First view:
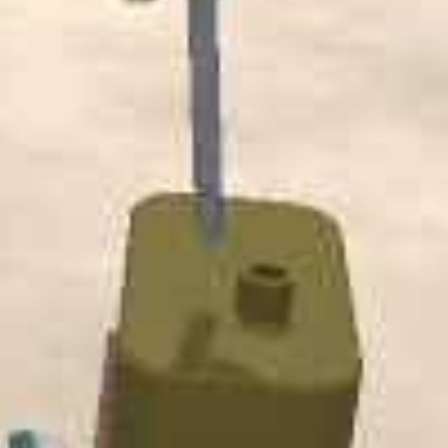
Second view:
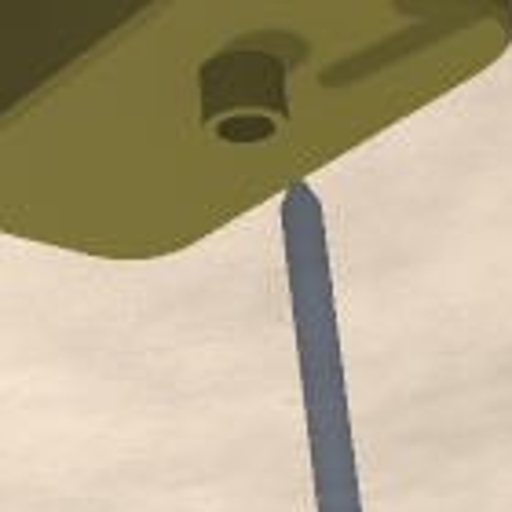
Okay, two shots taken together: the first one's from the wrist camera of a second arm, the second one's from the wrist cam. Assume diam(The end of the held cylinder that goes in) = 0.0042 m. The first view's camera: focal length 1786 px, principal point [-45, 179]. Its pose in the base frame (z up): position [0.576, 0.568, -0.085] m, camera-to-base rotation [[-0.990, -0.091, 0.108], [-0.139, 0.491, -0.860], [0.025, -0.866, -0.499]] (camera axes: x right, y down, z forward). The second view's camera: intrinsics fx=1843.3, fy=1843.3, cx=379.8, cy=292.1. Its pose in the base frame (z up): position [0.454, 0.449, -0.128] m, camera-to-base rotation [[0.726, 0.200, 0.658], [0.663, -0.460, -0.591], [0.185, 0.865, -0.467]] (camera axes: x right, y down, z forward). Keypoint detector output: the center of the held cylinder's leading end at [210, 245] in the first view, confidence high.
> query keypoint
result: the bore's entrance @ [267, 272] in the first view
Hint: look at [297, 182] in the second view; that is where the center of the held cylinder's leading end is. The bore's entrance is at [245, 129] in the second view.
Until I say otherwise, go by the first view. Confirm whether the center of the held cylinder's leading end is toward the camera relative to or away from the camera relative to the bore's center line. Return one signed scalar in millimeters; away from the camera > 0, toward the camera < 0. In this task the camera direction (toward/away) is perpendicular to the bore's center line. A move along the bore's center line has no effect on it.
2.2
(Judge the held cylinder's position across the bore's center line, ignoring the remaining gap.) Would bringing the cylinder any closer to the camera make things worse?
No
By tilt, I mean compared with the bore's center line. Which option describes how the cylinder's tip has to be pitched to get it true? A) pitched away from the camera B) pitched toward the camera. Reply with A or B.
A
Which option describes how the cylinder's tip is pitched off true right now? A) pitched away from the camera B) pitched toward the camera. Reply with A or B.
B
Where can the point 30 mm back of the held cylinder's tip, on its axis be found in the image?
[203, 48]
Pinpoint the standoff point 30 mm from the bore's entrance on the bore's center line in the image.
[290, 80]
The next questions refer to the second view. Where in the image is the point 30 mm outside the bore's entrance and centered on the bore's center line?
[270, 423]
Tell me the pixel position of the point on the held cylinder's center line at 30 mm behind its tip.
[335, 479]
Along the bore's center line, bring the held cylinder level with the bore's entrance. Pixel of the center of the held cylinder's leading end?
[295, 162]
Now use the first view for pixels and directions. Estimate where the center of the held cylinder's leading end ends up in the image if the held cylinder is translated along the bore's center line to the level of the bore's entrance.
[208, 259]
